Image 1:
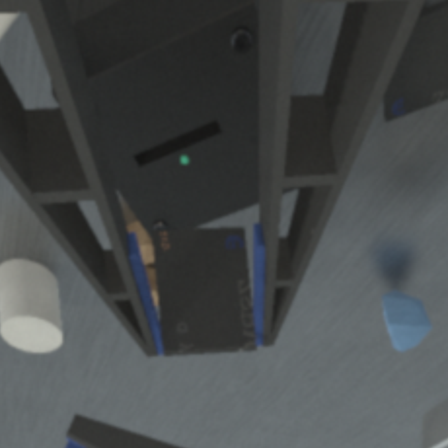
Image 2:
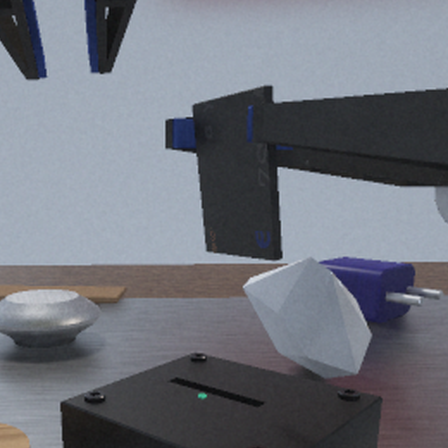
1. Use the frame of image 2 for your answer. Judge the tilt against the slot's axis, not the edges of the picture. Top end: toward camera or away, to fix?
away
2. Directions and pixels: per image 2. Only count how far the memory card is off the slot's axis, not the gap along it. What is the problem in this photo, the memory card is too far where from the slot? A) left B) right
B
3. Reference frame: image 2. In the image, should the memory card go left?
Yes
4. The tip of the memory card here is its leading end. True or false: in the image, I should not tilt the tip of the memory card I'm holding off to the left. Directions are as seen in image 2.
False
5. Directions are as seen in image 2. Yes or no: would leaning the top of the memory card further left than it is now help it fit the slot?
no
